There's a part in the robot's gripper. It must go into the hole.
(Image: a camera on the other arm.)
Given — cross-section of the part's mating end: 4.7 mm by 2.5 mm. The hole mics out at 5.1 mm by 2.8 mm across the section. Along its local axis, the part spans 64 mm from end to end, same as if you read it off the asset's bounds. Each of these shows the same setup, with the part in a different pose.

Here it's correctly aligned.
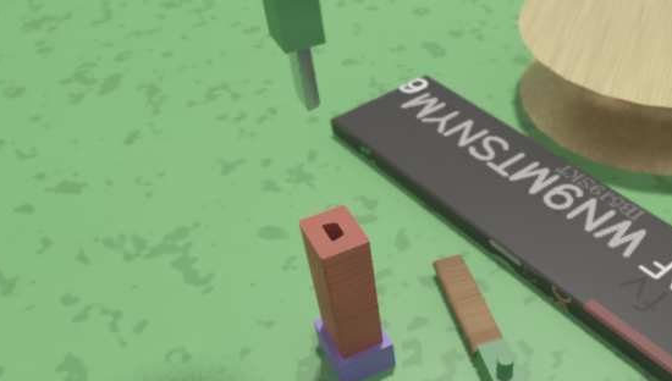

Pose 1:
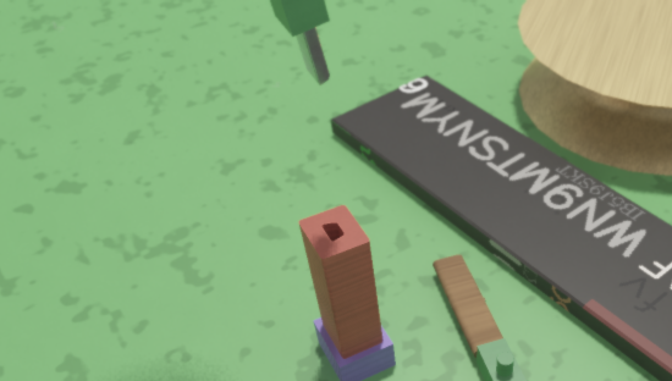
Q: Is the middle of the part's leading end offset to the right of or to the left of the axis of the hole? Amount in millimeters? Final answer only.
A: Right, 2 mm
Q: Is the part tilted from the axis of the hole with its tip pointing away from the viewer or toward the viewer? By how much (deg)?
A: Away, 6.7 degrees
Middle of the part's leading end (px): (320, 77)
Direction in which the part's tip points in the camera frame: [0.08, 0.56, 0.83]

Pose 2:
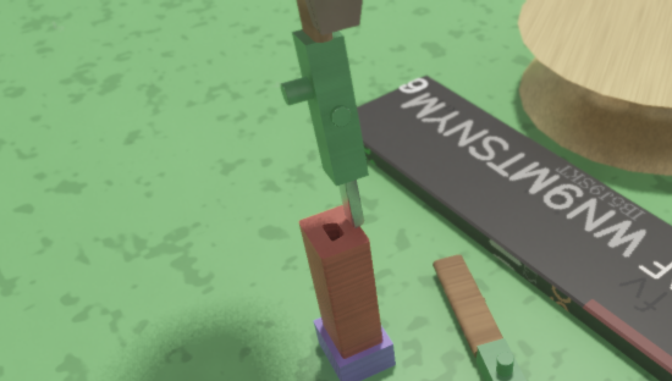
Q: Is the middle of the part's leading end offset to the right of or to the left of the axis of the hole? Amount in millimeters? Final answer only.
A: Right, 4 mm
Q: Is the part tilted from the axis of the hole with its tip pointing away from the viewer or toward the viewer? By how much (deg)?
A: Toward, 6.8 degrees
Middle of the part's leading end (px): (355, 222)
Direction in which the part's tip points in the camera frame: [0.06, 0.74, 0.67]

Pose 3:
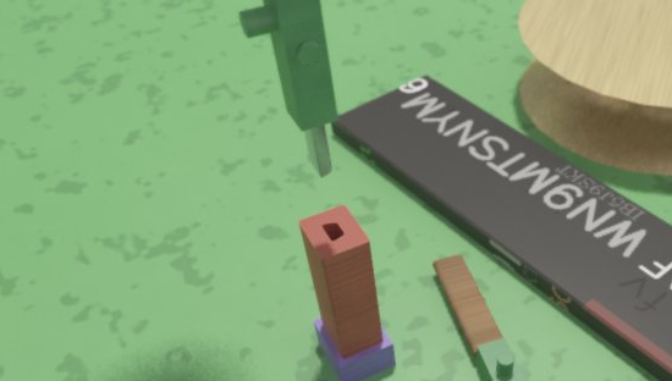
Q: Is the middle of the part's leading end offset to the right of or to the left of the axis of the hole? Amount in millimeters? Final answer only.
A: 0 mm
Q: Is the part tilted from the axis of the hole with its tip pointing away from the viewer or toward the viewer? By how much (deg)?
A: Away, 0.1 degrees
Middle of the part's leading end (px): (322, 170)
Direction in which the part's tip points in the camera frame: [-0.01, 0.67, 0.74]

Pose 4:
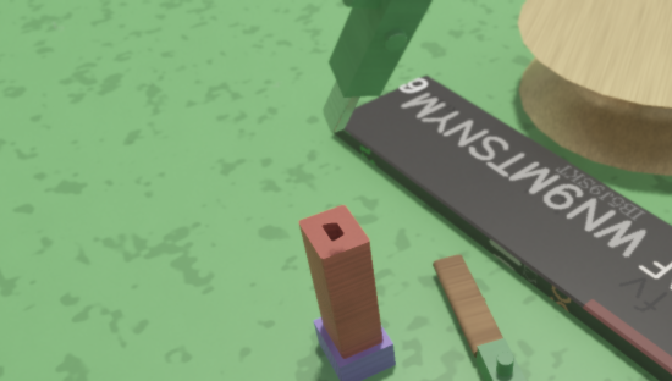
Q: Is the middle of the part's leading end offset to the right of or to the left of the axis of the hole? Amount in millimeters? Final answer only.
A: Right, 3 mm
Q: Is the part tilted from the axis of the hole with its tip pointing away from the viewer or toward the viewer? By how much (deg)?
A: Away, 19.9 degrees
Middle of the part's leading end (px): (332, 123)
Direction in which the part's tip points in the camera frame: [-0.45, 0.42, 0.79]

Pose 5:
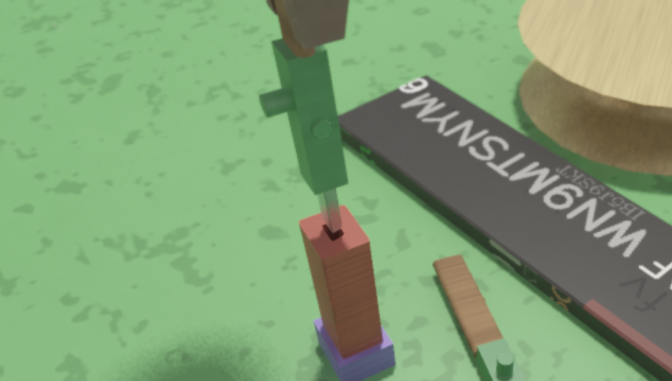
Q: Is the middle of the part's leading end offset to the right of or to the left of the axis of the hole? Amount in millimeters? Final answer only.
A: 0 mm
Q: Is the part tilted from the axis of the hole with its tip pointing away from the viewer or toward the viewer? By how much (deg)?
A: Toward, 0.1 degrees
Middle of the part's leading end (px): (333, 225)
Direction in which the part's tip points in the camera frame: [0.00, 0.67, 0.74]

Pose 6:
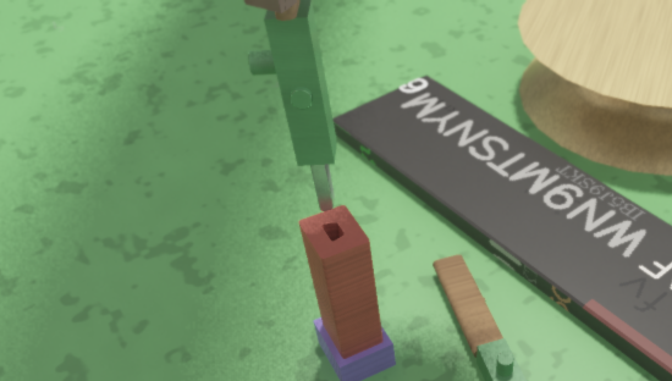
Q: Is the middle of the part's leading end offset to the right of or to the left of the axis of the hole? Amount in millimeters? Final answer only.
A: 0 mm
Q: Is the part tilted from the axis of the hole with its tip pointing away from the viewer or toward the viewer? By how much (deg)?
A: Toward, 3.6 degrees
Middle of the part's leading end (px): (328, 204)
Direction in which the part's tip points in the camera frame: [0.02, 0.71, 0.70]

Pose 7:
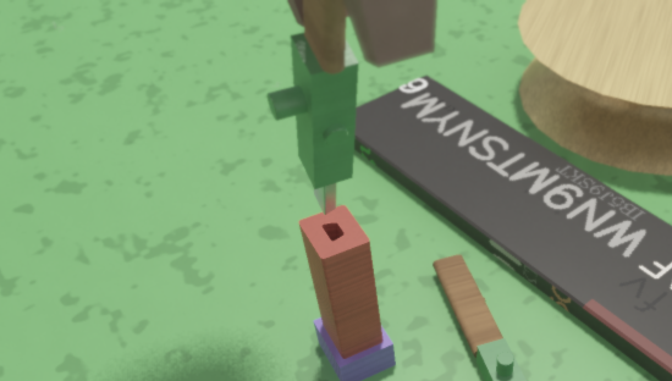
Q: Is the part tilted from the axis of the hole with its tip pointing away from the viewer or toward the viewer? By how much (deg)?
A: Away, 18.8 degrees
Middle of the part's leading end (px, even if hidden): (325, 204)
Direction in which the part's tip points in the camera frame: [-0.18, 0.42, 0.89]
